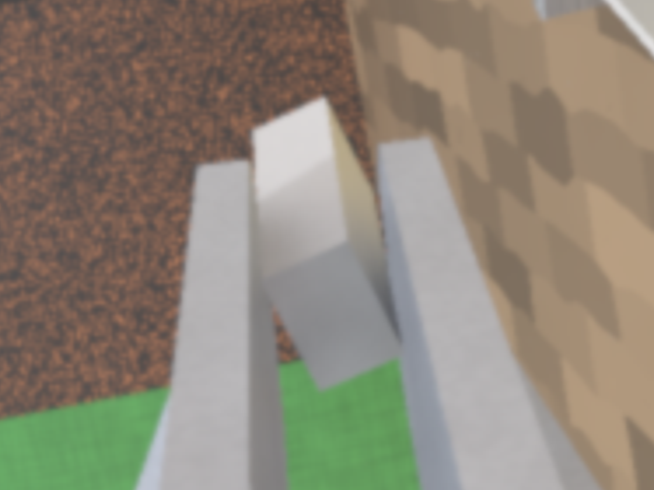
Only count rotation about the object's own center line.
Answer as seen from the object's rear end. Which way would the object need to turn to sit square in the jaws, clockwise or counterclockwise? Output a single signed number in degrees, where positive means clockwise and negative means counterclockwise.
19

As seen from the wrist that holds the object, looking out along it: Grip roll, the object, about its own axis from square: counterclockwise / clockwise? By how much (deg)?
counterclockwise, 19°

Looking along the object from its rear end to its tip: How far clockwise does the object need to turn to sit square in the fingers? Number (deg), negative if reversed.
19

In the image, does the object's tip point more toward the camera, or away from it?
away
